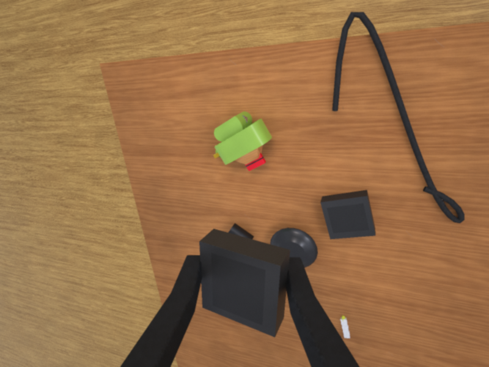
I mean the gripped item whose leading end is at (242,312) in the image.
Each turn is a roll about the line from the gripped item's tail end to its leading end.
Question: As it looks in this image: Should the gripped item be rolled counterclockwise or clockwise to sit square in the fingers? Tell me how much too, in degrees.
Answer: Counterclockwise, 25°
